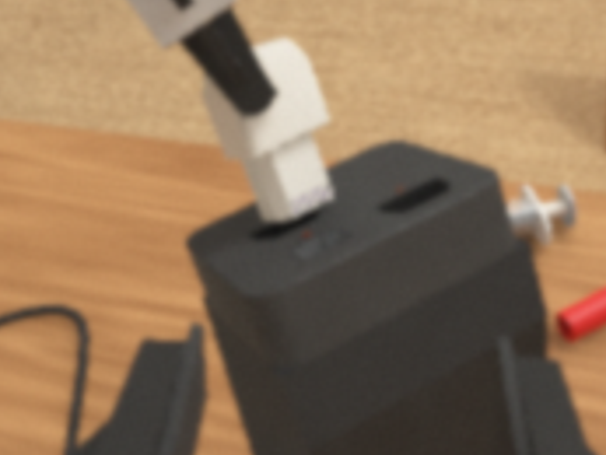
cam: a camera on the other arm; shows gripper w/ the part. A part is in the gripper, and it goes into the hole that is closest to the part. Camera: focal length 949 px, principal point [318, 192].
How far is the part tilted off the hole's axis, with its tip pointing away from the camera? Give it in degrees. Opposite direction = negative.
-7

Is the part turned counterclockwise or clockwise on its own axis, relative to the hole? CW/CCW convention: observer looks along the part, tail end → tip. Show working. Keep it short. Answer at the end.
Across its tip, its midline runs from [275, 221] to [330, 192]
Matched to the hole, that would run from [271, 221] to [334, 192]
So it's rolled about 13° counterclockwise
Answer: Counterclockwise

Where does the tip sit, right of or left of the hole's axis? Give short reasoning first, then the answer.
Tip at [303, 206], hole at [287, 224]
Gap along the axis ≈ 3.3 mm
Pushed straight in, it lands at [307, 218]
Its miss has a component of 20.5 px right
Scale that way ≈ 4.07 px/mm
Offset = 20.5 / 4.07 = 5.0 mm
Answer: Right
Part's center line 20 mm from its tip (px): [274, 130]
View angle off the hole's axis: 69°
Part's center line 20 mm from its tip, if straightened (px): [276, 132]
